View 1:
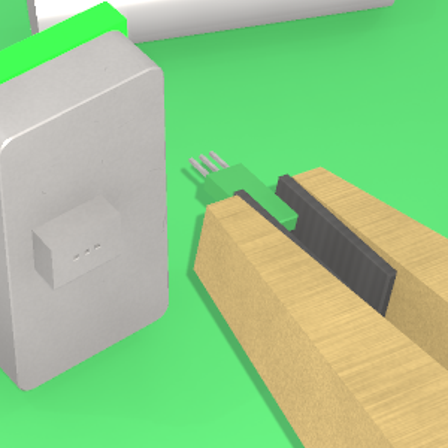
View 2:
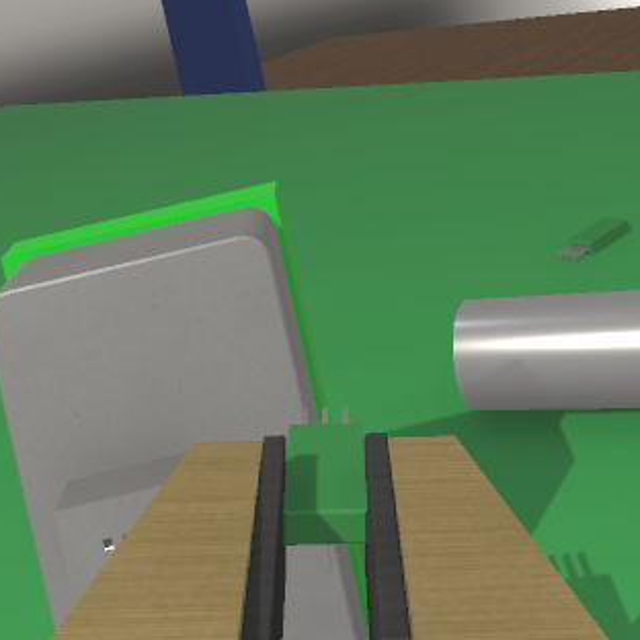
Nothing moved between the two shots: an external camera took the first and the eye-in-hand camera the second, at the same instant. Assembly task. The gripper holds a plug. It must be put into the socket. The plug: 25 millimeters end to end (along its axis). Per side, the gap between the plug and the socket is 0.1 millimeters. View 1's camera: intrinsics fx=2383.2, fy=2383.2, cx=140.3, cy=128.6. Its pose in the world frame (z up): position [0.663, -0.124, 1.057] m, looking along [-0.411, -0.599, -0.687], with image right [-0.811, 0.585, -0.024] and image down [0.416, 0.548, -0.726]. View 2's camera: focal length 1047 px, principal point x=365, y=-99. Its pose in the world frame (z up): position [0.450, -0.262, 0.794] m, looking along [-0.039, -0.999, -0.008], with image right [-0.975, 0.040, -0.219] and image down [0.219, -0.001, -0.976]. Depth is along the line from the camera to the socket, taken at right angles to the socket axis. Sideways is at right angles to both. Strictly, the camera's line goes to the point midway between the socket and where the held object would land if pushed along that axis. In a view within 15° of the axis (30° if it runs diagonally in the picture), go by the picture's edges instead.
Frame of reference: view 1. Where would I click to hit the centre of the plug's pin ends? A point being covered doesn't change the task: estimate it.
x=200, y=156

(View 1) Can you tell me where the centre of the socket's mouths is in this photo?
x=87, y=251

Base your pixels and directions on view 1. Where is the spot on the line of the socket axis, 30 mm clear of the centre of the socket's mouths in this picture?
x=179, y=344

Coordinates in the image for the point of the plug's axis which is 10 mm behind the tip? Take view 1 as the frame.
x=231, y=184

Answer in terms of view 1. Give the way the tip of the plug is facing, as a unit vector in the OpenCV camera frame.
[-0.58, -0.54, 0.60]

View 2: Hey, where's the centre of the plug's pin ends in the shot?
x=325, y=410

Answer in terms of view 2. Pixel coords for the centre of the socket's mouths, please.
x=128, y=539

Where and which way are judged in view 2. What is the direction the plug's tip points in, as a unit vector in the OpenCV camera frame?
[-0.04, 0.01, 1.00]

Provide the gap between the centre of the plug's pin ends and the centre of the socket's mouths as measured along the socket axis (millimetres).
0 mm

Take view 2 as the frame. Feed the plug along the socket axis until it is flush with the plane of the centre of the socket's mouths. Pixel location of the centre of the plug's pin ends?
x=325, y=410

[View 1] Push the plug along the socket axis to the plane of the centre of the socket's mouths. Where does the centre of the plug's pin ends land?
x=200, y=155

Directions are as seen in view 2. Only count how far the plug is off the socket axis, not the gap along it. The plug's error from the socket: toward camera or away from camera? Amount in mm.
Toward camera, 20 mm.

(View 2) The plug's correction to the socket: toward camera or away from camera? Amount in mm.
Away from camera, 20 mm.

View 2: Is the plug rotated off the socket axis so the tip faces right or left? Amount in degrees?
0°

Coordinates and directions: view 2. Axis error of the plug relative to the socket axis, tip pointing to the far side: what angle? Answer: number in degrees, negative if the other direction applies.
0

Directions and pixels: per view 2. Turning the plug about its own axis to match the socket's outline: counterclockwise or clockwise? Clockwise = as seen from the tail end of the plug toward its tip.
counterclockwise

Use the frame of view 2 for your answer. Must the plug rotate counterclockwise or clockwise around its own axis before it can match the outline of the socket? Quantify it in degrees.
counterclockwise, 12°
